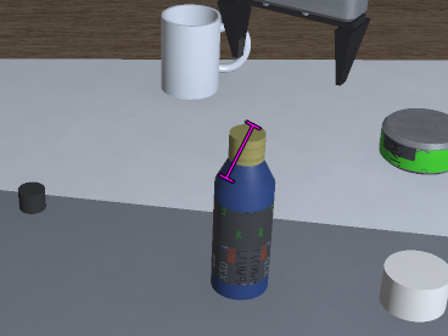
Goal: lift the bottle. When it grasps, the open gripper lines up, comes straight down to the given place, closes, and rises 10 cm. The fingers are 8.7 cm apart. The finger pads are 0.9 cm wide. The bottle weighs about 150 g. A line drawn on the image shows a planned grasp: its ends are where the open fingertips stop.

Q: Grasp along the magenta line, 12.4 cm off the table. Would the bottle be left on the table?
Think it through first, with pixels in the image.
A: Open fingertips: (226, 178) and (253, 125)
Way in: clear.
The fingers overlap it by 1.7 cm from their tips.
Width at the pads: 2.7 cm
Once gripped, the pads press on it about 5° from head-on.
Weight: about 150 g
Center of mass: (242, 221), 0.5 cm horizontally from the middle of where it's gripped
The pads can hold that.
Answer: No
